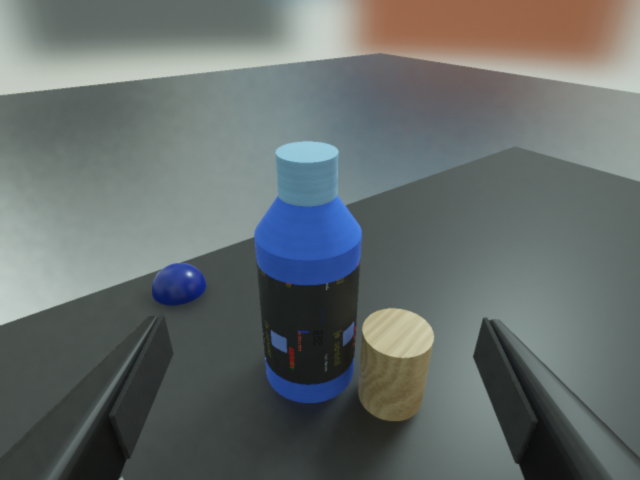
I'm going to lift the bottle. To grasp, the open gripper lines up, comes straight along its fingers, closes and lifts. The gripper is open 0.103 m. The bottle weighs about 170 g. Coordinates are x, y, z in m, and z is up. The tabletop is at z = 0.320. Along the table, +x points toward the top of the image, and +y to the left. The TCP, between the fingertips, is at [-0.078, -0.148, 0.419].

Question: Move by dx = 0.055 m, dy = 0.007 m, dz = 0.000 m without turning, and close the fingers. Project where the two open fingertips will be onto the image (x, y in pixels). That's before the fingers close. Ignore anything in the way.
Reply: [191, 248] and [422, 249]

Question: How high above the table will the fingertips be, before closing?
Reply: 0.099 m

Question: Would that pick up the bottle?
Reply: No.

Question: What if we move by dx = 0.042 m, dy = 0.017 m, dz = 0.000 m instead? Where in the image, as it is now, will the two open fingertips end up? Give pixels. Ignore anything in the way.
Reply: [158, 264] and [404, 266]

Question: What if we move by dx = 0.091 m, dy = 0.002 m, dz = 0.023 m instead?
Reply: [213, 169] and [422, 170]
